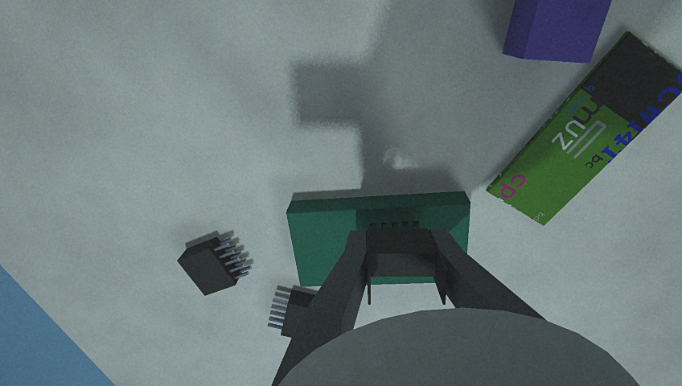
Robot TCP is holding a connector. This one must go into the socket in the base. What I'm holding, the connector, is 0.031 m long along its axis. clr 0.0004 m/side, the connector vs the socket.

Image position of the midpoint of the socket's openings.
(394, 229)

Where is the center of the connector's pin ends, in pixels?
(395, 230)

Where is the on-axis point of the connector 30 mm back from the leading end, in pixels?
(402, 264)

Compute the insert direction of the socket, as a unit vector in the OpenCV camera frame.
[0.07, -0.44, 0.89]

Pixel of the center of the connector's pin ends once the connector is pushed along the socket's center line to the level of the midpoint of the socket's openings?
(394, 229)

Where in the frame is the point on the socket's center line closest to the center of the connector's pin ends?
(394, 230)

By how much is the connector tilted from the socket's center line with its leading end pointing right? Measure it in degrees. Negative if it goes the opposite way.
-3

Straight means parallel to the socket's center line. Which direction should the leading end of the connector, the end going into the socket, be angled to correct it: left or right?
right

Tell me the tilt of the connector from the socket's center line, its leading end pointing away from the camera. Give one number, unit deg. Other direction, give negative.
5

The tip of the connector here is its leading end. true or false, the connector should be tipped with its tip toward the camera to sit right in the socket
true

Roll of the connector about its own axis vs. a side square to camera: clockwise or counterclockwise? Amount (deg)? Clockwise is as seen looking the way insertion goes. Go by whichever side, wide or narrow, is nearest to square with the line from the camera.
Clockwise, 12 degrees

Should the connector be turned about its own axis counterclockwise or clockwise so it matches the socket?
Counterclockwise
